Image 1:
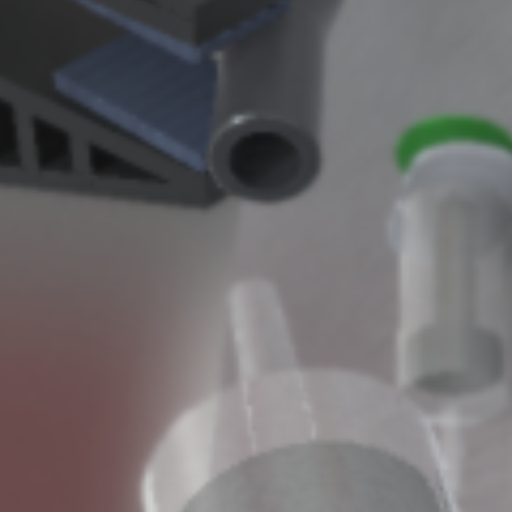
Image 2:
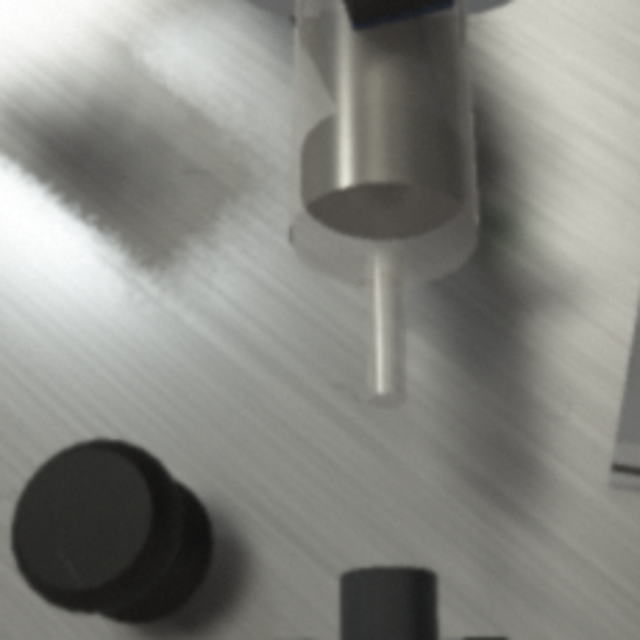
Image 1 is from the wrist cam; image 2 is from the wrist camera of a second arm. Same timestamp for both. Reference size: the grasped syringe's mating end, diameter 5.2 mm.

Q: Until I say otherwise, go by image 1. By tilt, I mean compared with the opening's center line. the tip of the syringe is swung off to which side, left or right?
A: left
